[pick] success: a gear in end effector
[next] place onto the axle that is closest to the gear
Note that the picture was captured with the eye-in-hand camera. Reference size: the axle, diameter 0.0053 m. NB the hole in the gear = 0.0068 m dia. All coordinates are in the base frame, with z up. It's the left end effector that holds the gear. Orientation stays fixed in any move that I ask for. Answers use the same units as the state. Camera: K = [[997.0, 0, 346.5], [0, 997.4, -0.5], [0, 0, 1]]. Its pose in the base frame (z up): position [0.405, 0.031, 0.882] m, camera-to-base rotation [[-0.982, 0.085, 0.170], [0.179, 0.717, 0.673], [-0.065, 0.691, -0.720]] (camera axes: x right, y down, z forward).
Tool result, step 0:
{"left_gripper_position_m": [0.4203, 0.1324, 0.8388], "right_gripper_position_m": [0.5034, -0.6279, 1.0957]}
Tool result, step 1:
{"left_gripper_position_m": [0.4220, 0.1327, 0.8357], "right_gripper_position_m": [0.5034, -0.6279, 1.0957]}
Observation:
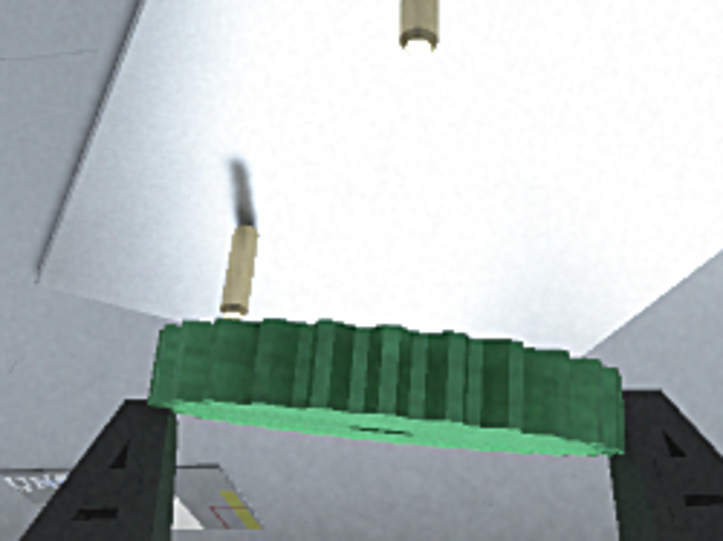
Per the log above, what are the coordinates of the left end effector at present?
[0.4220, 0.1327, 0.8357]
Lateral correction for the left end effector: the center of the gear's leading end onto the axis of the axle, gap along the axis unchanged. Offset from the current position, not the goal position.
[-0.0039, -0.0073, 0.0000]
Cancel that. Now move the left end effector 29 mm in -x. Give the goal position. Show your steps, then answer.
Now at [0.4220, 0.1327, 0.8357]
Move by [-0.0290, 0.0000, 0.0000]
x: 0.4220 - 0.0290 = 0.3930
y: 0.1327 + 0.0000 = 0.1327
z: 0.8357 + 0.0000 = 0.8357
Answer: [0.3930, 0.1327, 0.8357]
